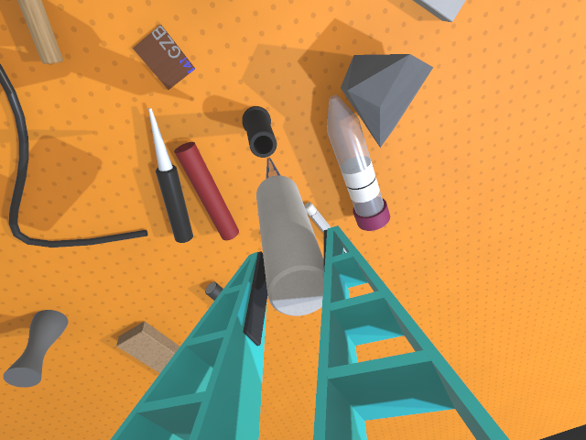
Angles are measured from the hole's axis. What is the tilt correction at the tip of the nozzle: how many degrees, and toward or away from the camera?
4° toward the camera

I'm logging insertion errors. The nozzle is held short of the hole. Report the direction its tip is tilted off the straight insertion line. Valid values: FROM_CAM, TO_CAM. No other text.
FROM_CAM

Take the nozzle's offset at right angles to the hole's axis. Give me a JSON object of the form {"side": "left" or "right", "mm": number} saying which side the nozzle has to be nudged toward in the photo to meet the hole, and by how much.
{"side": "left", "mm": 1.0}

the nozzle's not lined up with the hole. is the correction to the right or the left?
to the left
